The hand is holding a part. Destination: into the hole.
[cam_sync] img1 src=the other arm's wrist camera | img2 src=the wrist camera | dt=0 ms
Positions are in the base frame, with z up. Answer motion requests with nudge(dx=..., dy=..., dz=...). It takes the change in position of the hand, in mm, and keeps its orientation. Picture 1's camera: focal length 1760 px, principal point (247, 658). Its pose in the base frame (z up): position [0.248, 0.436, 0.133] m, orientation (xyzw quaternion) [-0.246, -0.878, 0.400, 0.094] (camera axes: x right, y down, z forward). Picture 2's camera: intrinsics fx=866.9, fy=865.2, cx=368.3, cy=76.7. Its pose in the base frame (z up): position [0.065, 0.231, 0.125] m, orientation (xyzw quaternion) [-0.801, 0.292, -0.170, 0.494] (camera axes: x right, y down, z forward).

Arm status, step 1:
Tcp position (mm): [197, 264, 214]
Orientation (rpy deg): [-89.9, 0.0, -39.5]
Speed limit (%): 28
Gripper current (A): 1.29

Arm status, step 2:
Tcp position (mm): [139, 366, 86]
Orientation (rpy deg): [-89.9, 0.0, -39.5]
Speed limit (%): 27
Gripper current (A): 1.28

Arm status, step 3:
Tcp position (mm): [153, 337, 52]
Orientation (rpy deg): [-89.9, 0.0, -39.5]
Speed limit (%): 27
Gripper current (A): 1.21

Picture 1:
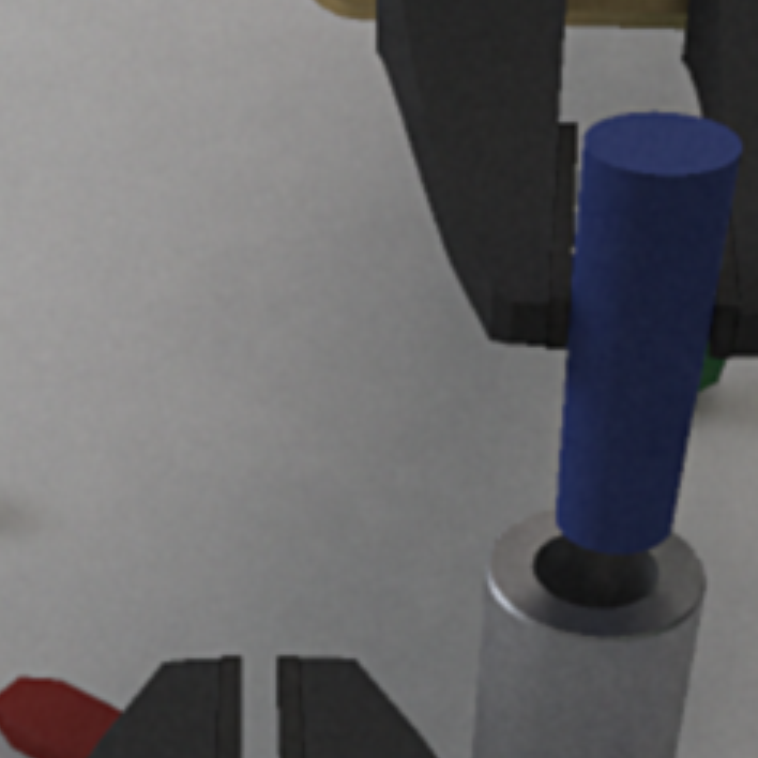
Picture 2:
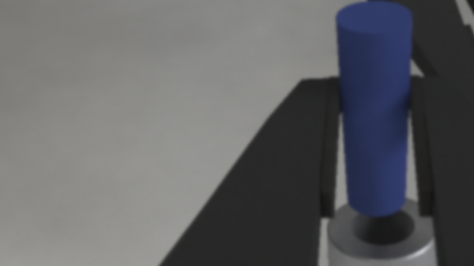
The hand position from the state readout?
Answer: [153, 337, 52]

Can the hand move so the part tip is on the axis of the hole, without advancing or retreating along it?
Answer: nudge(dx=1, dy=-1, dz=0)

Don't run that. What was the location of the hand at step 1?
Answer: [197, 264, 214]
